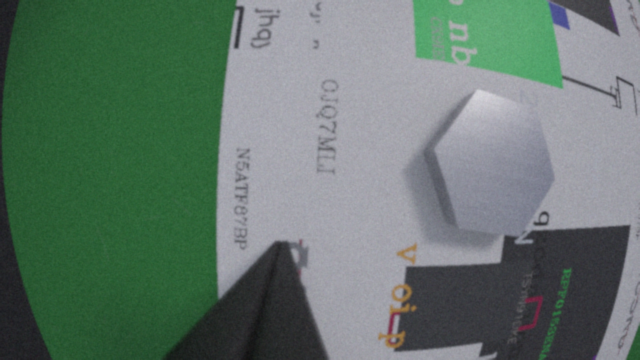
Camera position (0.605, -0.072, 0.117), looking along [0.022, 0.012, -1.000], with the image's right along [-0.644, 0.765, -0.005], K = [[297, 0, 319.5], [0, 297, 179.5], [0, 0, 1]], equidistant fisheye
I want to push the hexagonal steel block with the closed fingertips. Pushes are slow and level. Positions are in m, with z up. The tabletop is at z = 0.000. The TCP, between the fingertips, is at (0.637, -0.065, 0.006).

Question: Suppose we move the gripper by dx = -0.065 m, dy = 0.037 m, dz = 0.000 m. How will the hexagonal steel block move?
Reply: It slides along with almost no turn.

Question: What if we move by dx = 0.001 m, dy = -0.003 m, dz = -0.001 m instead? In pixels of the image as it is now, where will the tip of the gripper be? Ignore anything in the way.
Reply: (274, 243)

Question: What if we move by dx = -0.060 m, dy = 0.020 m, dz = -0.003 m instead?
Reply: (420, 161)
